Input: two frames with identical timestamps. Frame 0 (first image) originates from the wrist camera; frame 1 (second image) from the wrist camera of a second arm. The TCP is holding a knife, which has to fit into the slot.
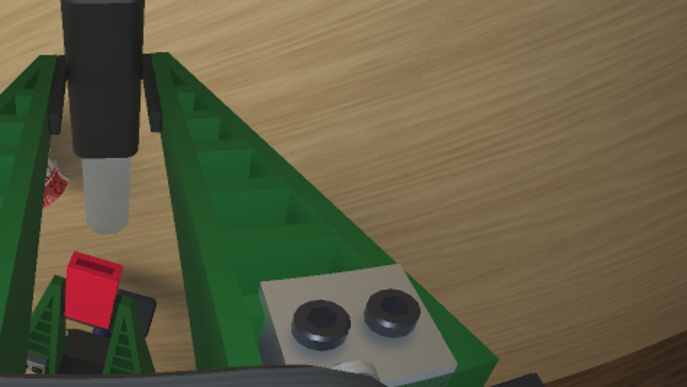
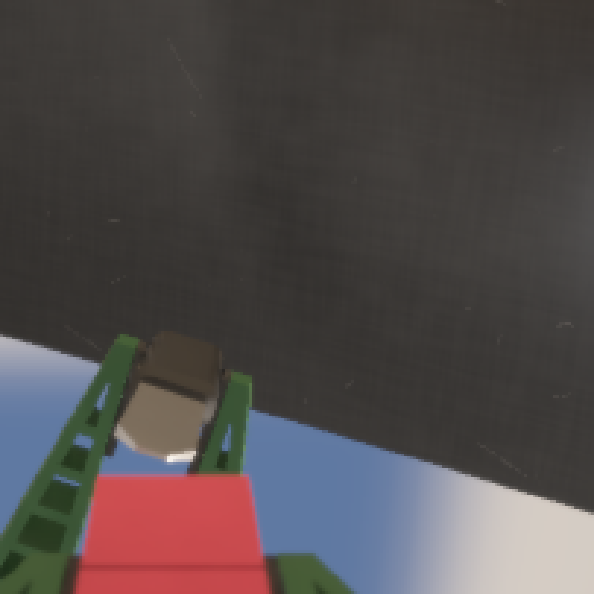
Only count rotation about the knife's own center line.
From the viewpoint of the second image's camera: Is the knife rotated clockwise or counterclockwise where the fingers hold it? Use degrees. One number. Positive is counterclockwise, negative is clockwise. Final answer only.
0.0
